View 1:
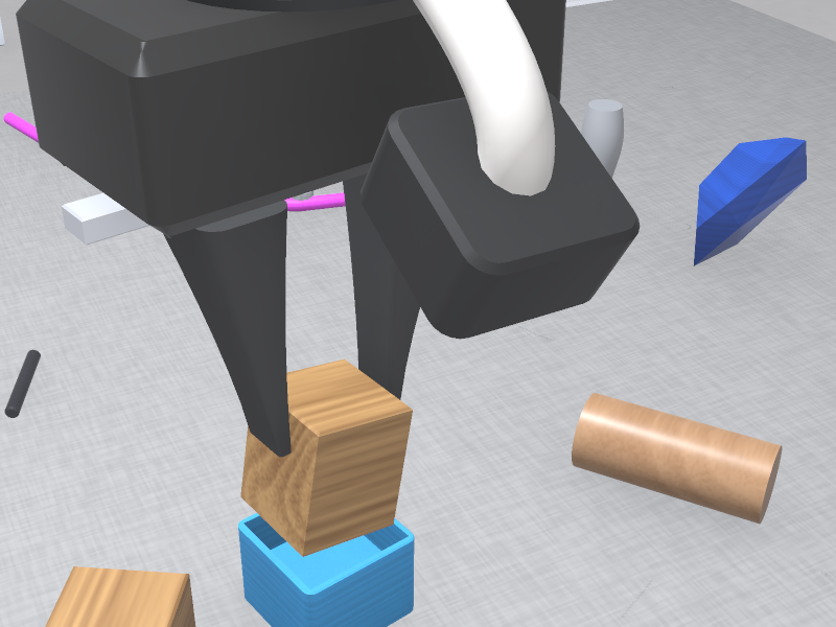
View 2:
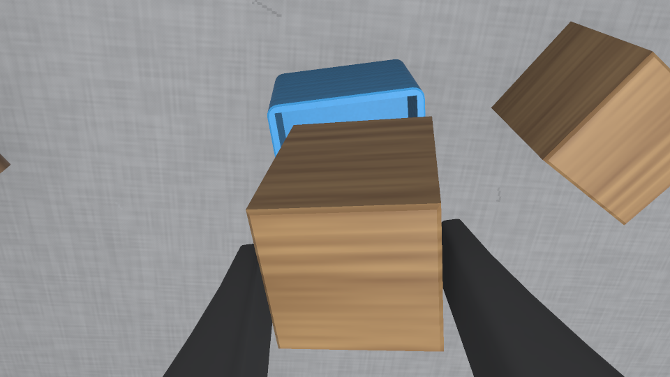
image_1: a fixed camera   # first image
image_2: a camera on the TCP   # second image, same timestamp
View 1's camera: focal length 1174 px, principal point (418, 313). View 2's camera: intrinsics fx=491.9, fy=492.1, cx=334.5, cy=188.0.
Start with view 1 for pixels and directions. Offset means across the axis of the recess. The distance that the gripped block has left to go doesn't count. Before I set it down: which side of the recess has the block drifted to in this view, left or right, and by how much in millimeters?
Left, 2.2 millimeters
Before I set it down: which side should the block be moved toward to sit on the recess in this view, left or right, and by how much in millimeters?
Right, 2.2 millimeters
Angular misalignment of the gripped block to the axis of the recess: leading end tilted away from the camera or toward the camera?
toward
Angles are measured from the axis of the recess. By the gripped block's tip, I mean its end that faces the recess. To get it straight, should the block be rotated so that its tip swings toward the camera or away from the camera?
Away from the camera
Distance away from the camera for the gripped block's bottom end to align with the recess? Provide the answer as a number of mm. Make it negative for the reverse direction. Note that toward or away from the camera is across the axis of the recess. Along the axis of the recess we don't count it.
+1.7
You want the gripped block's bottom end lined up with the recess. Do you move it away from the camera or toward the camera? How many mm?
away, 1.7 mm
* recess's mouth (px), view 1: (325, 529)
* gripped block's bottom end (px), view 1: (316, 512)
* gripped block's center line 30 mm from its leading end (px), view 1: (329, 417)
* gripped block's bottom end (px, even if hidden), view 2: (367, 180)
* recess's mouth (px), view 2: (352, 168)
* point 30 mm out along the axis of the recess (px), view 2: (364, 237)
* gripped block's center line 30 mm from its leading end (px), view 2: (354, 260)
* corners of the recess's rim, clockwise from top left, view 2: (274, 113), (416, 95), (421, 217), (296, 232)
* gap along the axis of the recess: 7.7 mm
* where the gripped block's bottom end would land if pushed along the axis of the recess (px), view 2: (364, 166)
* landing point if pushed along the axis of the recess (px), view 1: (317, 534)
